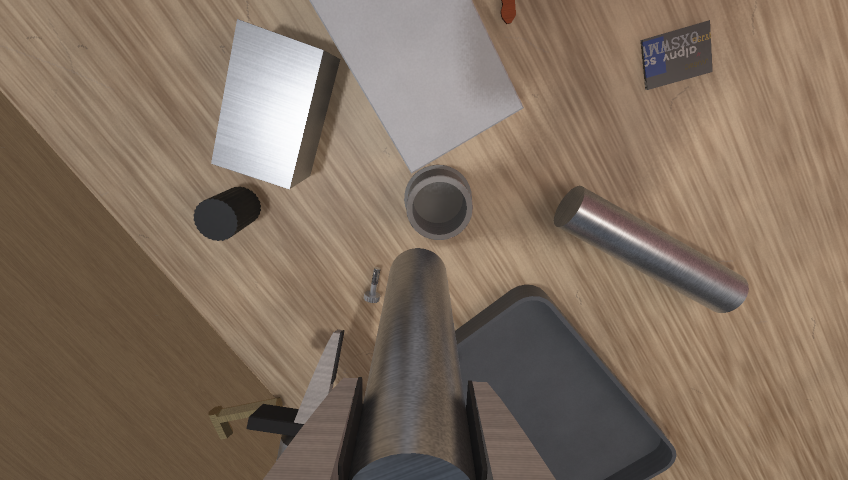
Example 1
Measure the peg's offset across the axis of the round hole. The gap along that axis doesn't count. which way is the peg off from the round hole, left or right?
left
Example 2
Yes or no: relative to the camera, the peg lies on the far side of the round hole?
Yes
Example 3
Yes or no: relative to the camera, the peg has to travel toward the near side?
Yes
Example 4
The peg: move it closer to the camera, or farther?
Closer
